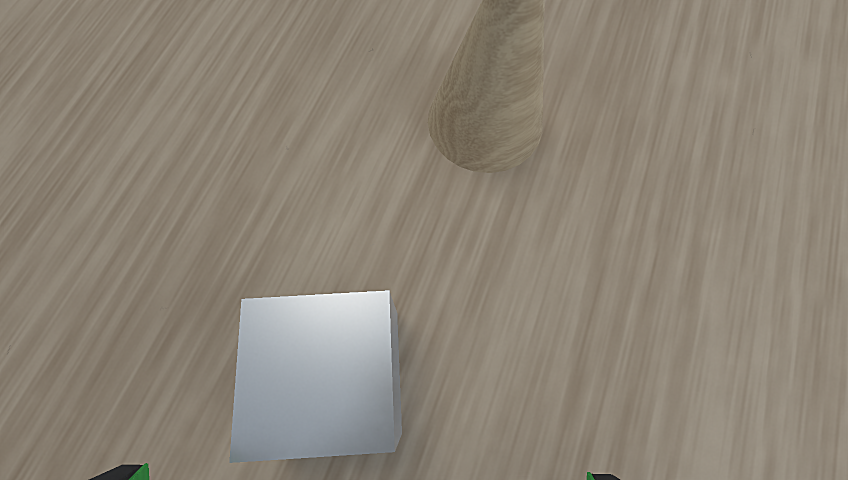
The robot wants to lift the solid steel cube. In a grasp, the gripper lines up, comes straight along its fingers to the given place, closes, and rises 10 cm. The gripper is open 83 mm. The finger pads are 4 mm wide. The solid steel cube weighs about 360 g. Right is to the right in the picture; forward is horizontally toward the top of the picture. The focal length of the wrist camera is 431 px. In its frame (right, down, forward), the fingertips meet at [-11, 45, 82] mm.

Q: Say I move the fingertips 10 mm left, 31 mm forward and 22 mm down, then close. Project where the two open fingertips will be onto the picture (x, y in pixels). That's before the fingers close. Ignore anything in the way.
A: [186, 324] and [505, 330]

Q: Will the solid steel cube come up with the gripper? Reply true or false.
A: true
